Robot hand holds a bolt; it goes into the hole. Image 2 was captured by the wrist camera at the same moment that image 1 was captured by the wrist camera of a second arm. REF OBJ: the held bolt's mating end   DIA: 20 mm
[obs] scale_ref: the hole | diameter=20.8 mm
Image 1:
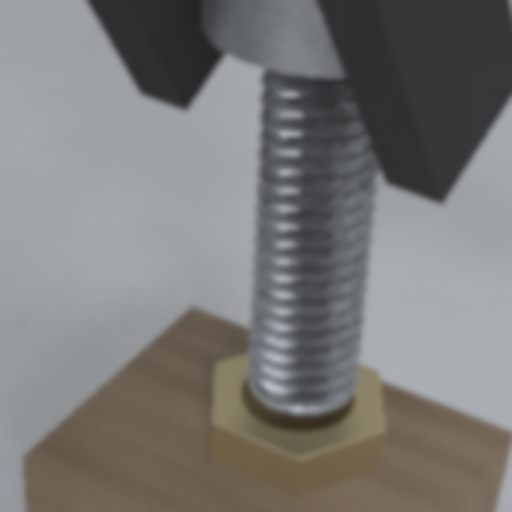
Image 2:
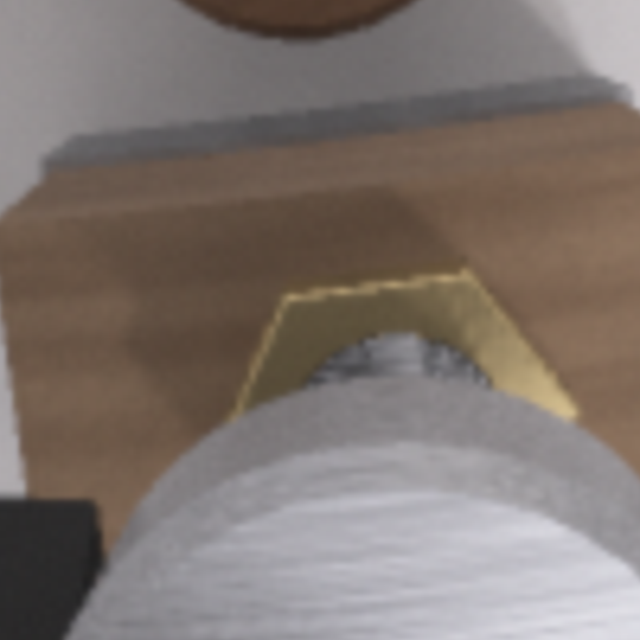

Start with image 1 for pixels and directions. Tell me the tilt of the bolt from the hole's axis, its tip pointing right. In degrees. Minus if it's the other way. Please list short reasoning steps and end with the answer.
Tip at (302, 384)
50 mm back along its center line: (320, 127)
If it were straight, that would be at (328, 133)
The difference has a component of 8.6 px left
At about 6.37 px/mm, that's 8.6 / 6.37 = 1.4 mm
Its tail end leans asin(1.4 / 50) = 2° that way, so its tip points right
=> +2
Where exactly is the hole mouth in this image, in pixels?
(297, 395)
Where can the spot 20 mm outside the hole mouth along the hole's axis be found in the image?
(307, 303)
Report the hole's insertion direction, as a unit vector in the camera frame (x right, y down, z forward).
[-0.01, 0.73, 0.68]
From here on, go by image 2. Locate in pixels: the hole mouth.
(397, 437)
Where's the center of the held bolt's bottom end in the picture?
(398, 431)
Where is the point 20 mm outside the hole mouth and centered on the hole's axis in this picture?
(408, 492)
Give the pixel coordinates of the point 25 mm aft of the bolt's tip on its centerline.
(398, 498)
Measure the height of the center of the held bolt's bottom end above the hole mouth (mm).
1.8
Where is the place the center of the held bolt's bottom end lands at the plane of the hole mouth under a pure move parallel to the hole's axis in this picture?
(397, 427)
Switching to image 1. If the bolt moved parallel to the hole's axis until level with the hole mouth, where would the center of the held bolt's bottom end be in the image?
(301, 392)
